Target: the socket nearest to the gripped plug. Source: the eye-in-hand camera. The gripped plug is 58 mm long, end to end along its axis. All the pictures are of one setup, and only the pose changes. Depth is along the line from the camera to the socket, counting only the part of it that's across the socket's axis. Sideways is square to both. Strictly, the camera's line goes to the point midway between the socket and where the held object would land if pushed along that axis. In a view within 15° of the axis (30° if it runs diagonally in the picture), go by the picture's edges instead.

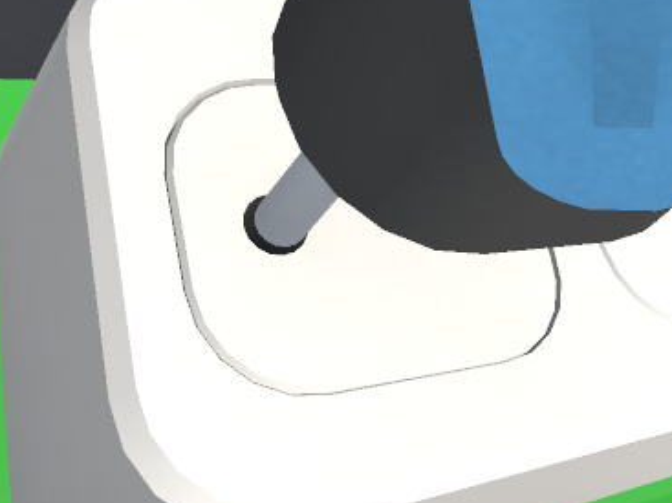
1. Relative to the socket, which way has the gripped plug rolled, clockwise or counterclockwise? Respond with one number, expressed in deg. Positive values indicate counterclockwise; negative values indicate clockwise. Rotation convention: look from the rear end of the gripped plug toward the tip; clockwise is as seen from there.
0
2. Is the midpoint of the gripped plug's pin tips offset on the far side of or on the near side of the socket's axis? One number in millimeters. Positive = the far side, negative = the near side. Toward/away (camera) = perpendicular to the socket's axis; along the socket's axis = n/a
0
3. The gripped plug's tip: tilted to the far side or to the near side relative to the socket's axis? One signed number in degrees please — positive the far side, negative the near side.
0
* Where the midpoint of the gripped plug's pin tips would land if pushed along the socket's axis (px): (378, 222)

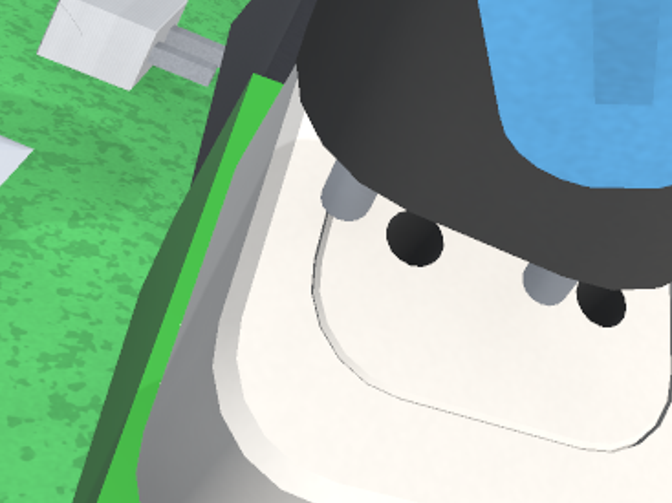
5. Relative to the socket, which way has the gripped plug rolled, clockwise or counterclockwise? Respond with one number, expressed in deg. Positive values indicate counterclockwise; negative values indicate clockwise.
-9
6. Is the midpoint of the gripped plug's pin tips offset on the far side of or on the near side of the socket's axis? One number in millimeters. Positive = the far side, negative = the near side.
-4
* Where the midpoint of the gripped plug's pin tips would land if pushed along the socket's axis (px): (438, 251)

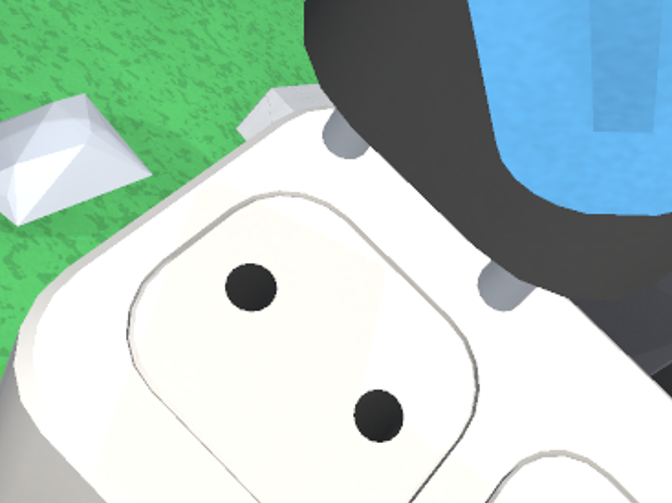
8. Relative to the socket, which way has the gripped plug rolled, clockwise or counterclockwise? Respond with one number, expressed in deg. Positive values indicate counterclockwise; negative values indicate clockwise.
0
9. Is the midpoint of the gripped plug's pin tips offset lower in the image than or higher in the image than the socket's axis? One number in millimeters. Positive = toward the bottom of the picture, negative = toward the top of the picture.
0
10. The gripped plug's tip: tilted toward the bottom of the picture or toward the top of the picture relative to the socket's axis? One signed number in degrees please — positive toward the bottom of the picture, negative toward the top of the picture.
0
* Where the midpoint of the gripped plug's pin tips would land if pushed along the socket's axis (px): (313, 349)

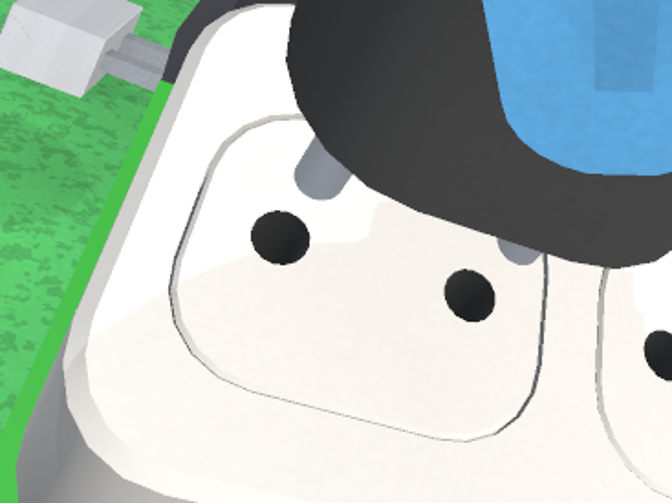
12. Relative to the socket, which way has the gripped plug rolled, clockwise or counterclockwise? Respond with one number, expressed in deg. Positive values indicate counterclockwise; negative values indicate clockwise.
0
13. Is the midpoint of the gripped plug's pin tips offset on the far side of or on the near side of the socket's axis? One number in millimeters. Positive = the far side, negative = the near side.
0
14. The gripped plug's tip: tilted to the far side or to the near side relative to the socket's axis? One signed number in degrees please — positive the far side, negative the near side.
0
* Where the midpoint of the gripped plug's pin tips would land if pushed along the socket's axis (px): (378, 267)

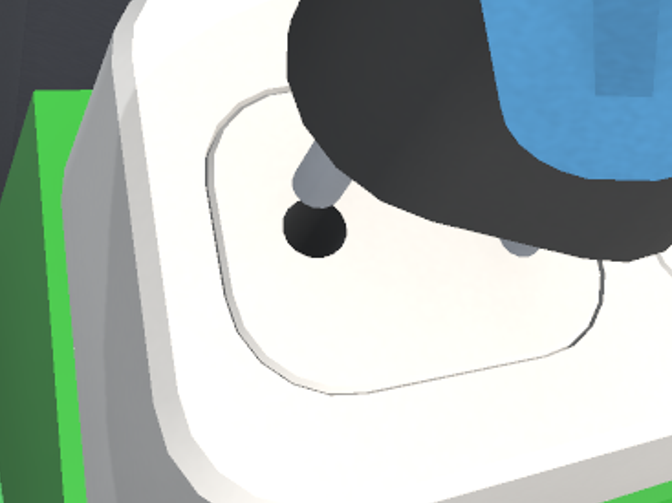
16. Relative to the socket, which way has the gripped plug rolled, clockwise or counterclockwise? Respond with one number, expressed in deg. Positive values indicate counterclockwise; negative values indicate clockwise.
-21
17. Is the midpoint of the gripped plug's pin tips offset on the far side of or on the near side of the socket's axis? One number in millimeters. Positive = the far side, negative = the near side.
0
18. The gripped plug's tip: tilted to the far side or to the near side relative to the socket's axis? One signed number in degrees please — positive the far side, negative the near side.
0
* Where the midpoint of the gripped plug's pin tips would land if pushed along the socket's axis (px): (419, 214)
